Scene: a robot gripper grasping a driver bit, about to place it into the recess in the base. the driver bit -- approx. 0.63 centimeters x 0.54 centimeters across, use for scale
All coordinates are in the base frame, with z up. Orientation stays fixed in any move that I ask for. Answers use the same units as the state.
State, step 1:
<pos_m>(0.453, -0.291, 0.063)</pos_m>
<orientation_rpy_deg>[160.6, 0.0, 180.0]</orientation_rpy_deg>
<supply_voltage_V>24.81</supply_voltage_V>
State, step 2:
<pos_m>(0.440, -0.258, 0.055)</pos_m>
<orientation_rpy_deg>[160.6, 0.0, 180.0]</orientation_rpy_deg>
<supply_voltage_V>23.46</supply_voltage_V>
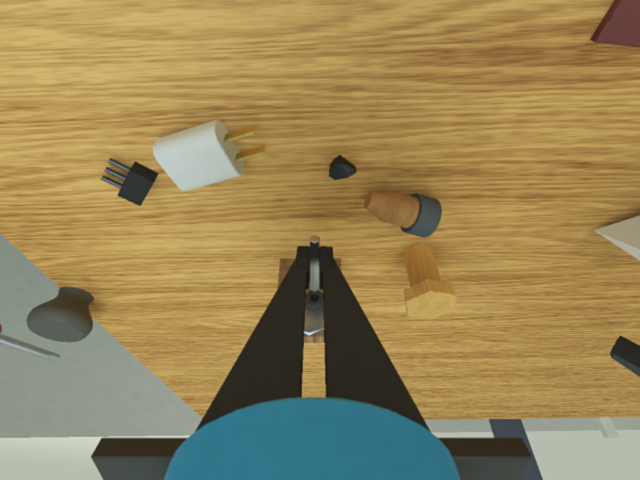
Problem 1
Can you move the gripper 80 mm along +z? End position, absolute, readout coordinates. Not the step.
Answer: (0.440, -0.258, 0.135)
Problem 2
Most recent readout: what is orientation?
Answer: [160.6, 0.0, 180.0]
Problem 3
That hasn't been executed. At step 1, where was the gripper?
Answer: (0.453, -0.291, 0.063)
